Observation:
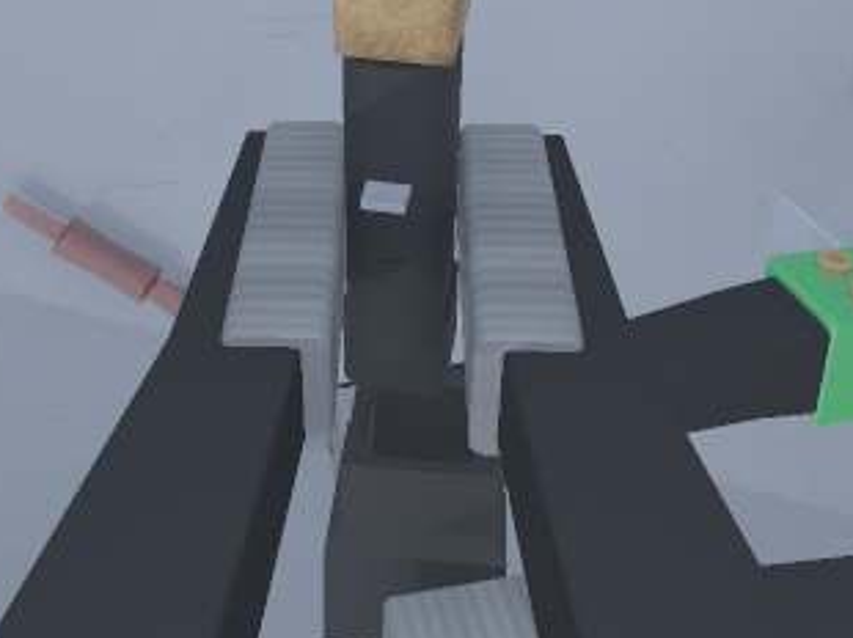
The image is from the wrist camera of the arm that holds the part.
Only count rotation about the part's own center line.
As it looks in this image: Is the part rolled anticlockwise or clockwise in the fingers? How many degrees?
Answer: 10 degrees clockwise

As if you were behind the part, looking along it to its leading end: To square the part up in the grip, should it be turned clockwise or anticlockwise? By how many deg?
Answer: 10 degrees anticlockwise

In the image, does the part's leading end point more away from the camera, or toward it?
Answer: Away
